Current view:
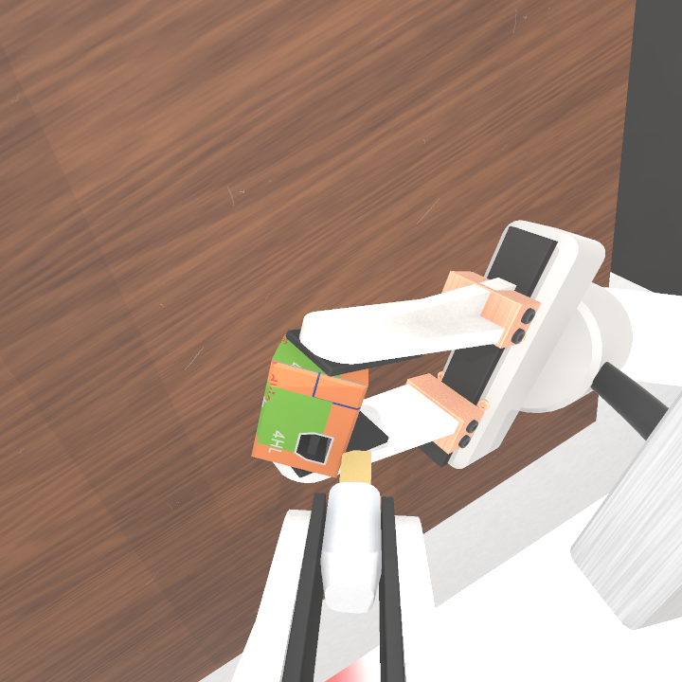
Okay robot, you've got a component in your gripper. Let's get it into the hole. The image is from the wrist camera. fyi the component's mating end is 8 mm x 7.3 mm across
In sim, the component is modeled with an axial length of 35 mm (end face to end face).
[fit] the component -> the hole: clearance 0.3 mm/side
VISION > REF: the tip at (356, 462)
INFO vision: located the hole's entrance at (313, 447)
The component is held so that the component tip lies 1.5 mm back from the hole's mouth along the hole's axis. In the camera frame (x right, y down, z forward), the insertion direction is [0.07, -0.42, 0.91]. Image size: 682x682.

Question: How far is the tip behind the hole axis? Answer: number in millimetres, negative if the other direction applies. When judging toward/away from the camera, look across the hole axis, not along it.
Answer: +1.6
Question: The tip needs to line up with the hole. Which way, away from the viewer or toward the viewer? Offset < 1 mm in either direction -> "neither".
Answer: toward
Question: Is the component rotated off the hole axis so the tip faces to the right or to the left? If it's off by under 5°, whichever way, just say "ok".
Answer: ok
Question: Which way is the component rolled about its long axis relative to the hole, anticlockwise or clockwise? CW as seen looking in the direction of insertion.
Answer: anticlockwise
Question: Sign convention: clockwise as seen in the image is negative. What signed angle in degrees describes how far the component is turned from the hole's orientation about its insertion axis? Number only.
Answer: 15
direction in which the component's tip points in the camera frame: [0.07, -0.42, 0.91]
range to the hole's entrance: 10.6 cm
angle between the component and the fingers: 0°
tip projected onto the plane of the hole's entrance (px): (356, 458)
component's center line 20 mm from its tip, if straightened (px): (353, 528)
